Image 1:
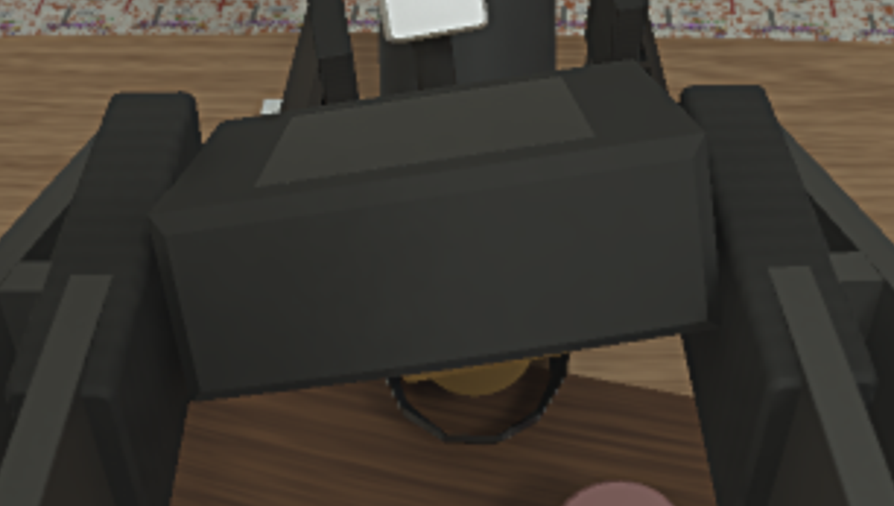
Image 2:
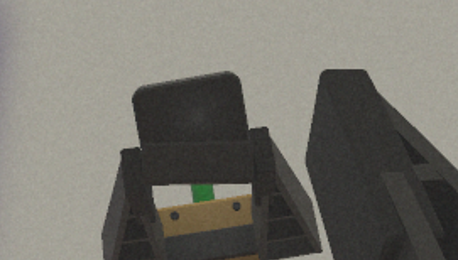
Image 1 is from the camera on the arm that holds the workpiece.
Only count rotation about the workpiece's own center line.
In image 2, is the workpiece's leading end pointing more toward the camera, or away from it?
Toward

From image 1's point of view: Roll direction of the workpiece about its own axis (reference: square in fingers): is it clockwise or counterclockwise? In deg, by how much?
Counterclockwise, 8°
